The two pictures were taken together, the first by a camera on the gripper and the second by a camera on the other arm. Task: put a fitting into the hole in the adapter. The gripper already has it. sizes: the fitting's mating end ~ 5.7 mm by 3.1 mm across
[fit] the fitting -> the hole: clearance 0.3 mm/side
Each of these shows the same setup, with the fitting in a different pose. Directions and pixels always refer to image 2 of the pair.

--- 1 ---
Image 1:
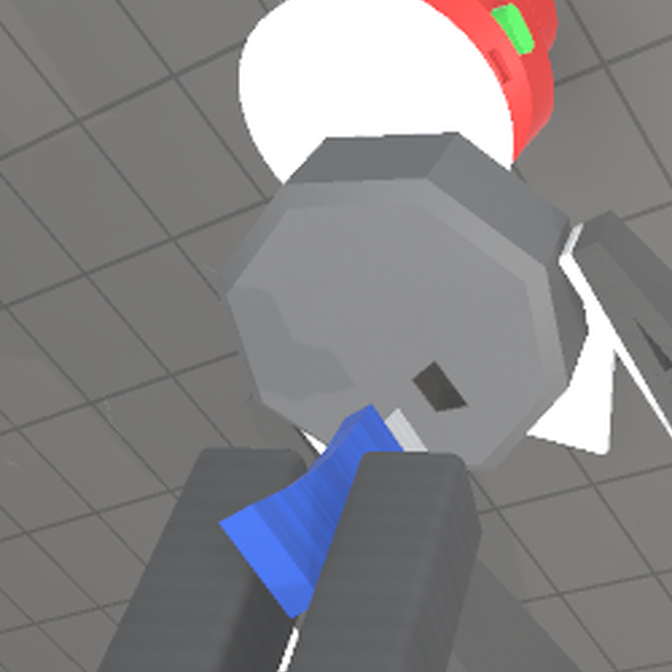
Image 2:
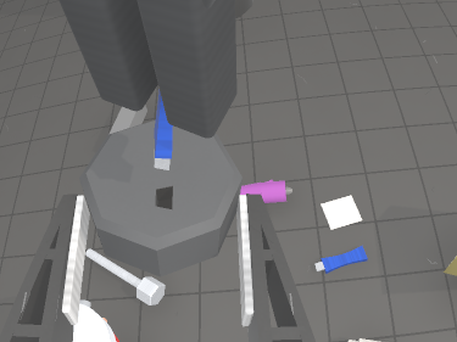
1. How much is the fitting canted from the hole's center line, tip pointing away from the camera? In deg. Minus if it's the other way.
-12
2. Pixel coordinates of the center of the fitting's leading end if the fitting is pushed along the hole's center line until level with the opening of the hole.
[164, 193]
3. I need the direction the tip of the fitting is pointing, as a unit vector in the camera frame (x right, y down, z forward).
[-0.10, 0.68, 0.72]

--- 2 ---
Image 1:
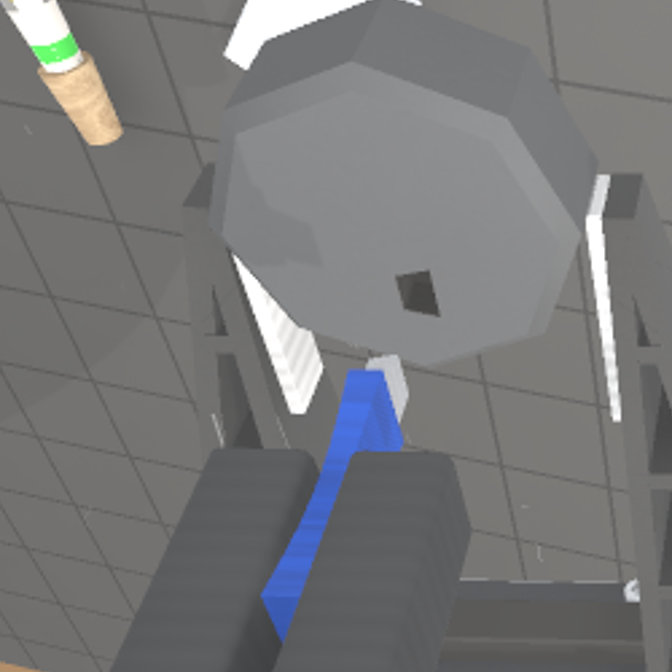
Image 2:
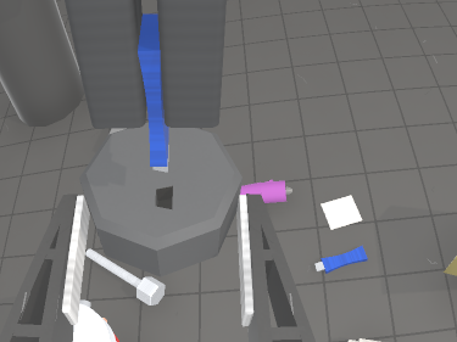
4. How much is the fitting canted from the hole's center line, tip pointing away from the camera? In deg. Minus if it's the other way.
0
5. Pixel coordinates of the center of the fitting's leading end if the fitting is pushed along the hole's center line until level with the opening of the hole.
[164, 197]
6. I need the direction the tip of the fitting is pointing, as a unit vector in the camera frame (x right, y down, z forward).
[0.00, 0.51, 0.86]

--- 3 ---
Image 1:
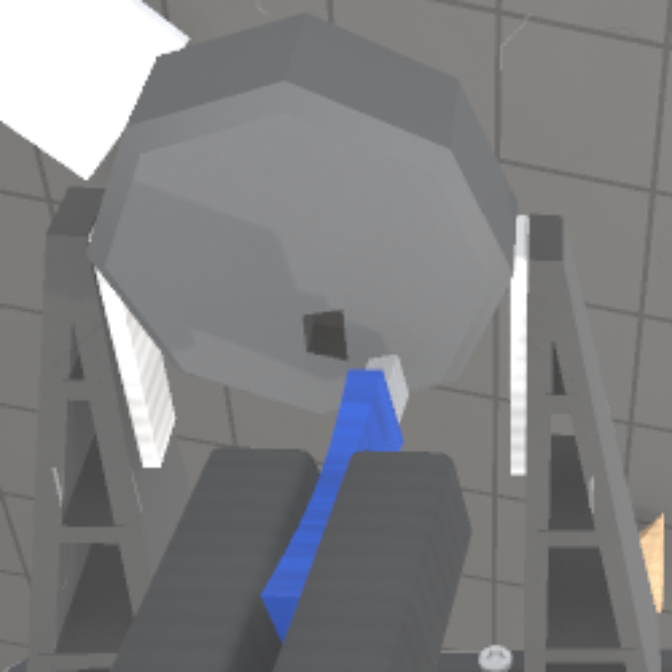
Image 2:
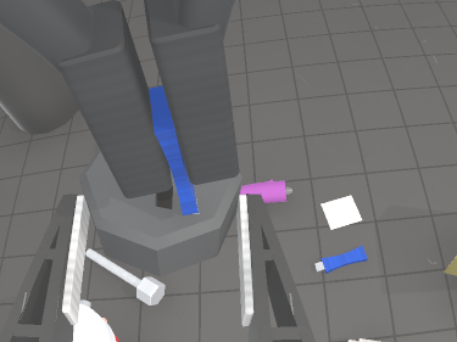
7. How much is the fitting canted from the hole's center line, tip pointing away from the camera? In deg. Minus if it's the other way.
3
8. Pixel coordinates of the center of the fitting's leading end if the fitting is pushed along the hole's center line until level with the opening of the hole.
[190, 209]
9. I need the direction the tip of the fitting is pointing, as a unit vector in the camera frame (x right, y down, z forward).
[0.14, 0.44, 0.88]

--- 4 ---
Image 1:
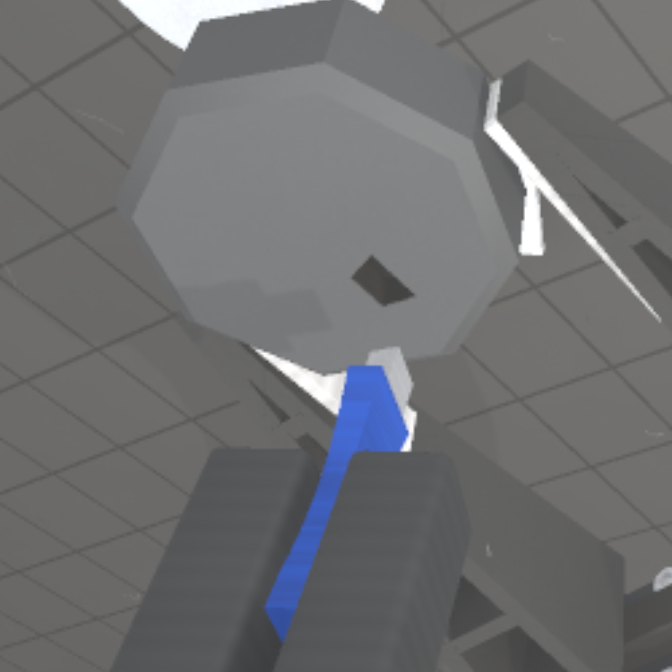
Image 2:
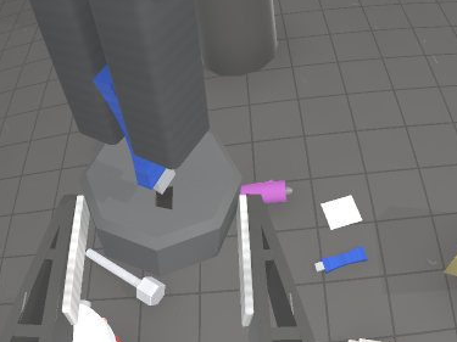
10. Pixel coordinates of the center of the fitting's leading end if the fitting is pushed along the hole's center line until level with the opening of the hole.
[165, 209]
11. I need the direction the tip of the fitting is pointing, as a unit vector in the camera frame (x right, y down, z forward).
[0.16, 0.49, 0.86]

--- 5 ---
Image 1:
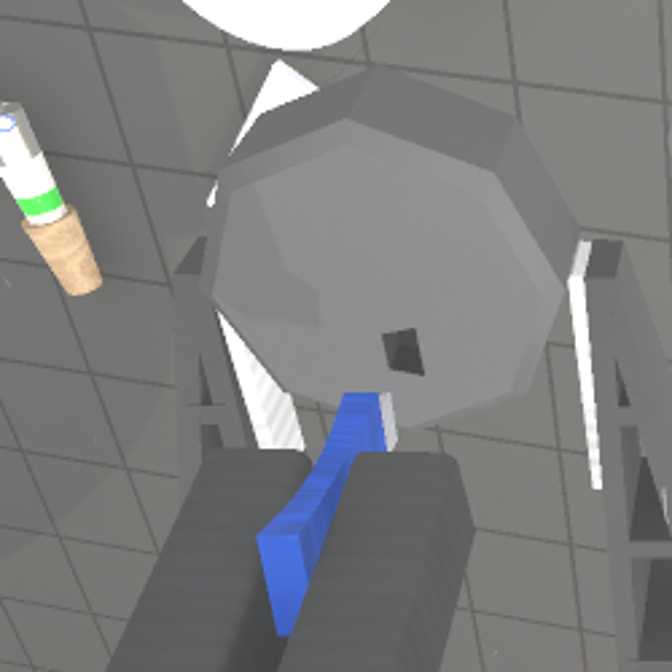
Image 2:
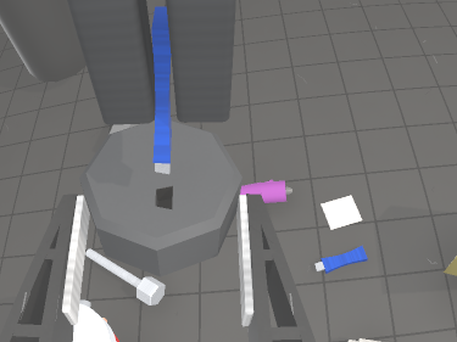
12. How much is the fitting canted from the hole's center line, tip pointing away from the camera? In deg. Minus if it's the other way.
-11
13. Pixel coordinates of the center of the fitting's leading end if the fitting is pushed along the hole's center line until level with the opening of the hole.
[165, 197]
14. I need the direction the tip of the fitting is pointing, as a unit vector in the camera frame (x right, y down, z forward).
[-0.04, 0.66, 0.75]
